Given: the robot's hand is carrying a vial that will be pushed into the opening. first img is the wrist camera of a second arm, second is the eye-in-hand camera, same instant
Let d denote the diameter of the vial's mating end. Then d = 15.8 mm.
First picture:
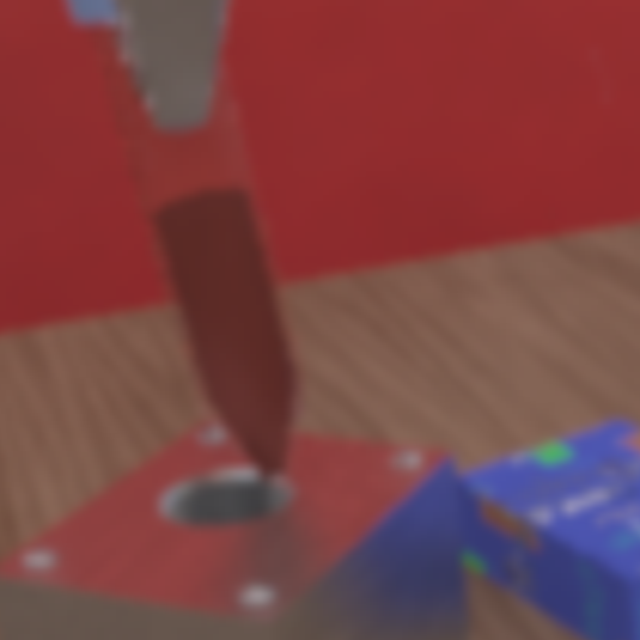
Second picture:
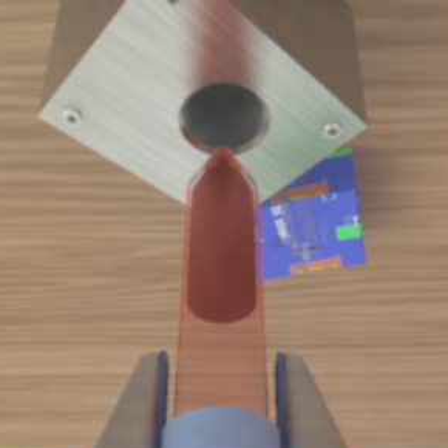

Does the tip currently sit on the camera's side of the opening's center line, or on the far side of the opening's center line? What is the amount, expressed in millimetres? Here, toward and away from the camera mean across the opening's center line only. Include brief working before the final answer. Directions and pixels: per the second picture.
The second picture: tip at [222, 154], opening at [224, 121]
The first picture: tip at [276, 477], opening at [227, 496]
Let g be the gap along the axis, d the offset away from the second picture's camera, and s the offset to the right in the second picture
s ≈ -0.3 mm
In the second picture it looks 6.8 mm out along the axis: 0.66 g + 0.75 d = 6.8
In the first picture it looks 7.6 mm across the axis (right is positive): 0.99 d - 0.1 s = 7.6
Solving: g = 1.6 mm, d = 7.6 mm
So: Far side, 7.6 mm
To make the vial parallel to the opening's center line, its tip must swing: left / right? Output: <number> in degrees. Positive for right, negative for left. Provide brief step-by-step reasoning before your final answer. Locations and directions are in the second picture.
Tip at [222, 154]
50 mm back along its center line: [221, 328]
If it were straight, that would be at [220, 347]
The difference has a component of 0.8 px right
At about 5.37 px/mm, that's 0.8 / 5.37 = 0.1 mm
Its back end leans asin(0.1 / 50) = 0° that way
So: 0
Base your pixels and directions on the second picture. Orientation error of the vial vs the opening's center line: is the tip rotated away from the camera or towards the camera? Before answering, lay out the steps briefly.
If it were straight, the vial would be seen about 44° from end-on
It's seen about 37° from end-on
Its back end leans 44 - 37 = 7° towards the camera, so its tip points away from the camera
So: Away
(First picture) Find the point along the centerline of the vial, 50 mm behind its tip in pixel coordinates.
[188, 160]
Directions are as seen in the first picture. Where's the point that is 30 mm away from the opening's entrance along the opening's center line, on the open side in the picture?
[200, 307]
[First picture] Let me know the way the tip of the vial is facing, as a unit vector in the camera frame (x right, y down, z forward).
[0.18, 0.89, 0.41]
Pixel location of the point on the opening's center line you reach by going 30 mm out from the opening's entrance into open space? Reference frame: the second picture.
[223, 231]
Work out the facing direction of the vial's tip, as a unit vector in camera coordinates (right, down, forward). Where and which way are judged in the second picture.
[0.01, -0.83, 0.55]
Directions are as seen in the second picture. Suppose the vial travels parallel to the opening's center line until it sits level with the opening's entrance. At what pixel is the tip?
[222, 148]
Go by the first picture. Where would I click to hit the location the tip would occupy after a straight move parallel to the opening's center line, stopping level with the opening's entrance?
[278, 487]
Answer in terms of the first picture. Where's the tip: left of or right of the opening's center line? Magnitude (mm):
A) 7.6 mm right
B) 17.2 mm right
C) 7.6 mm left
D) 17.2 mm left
A
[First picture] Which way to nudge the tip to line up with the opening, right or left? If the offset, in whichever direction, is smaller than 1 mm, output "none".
Left
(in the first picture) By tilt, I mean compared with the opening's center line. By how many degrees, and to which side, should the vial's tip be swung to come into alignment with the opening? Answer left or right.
7 degrees, left
